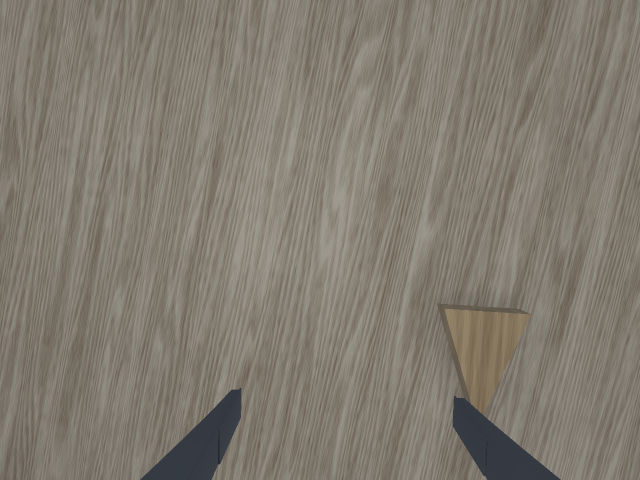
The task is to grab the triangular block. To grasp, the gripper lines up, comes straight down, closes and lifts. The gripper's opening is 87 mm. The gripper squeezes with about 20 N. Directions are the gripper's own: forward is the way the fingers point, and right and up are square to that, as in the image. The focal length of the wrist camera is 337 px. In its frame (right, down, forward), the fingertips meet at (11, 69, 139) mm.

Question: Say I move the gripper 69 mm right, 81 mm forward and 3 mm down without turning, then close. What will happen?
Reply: It's held firmly, and lifts cleanly.
